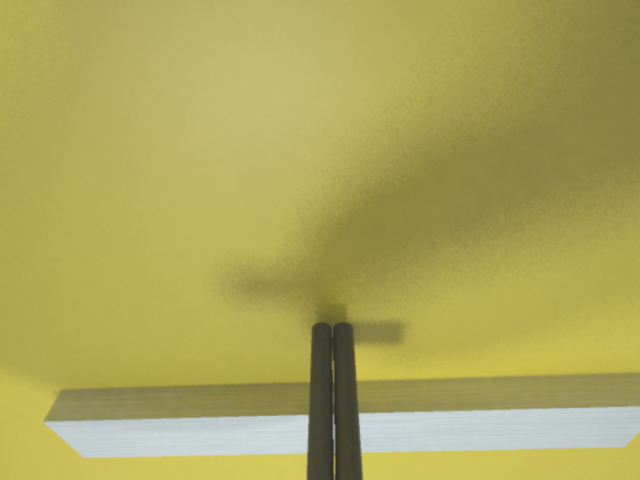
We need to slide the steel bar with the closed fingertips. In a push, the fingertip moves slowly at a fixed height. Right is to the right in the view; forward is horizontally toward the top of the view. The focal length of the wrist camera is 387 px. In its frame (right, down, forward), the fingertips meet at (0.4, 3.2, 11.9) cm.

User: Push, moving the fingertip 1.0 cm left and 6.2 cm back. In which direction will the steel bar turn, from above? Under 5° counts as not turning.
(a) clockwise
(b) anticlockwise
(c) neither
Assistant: b

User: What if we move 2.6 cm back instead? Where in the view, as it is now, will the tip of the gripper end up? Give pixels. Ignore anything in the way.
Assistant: (331, 389)

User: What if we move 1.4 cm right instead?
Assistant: (376, 345)
